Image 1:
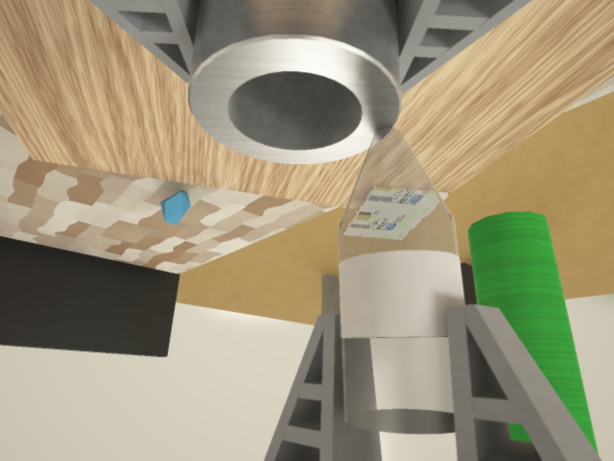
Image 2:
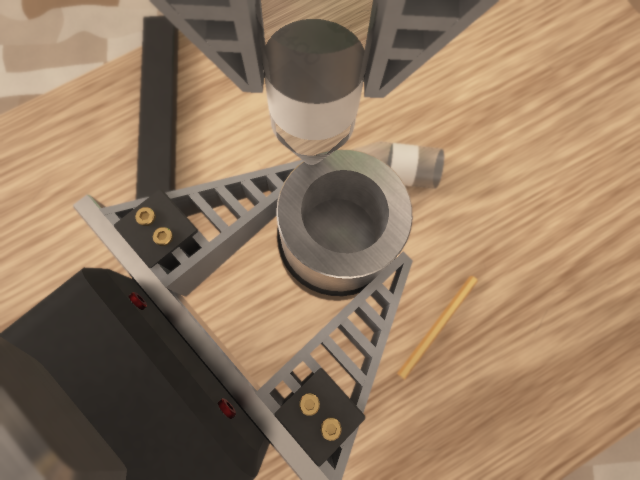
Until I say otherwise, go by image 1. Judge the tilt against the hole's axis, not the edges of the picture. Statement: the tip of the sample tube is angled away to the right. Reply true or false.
false
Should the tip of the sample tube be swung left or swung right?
It should be swung right.
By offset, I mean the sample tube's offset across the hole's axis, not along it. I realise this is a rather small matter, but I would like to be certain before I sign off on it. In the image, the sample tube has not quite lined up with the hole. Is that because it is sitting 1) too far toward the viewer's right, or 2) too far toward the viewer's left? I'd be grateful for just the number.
1
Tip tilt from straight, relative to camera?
2° toward the camera.
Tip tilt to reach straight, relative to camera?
2° away from the camera.
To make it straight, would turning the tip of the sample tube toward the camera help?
No
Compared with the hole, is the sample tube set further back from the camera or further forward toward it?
Further back
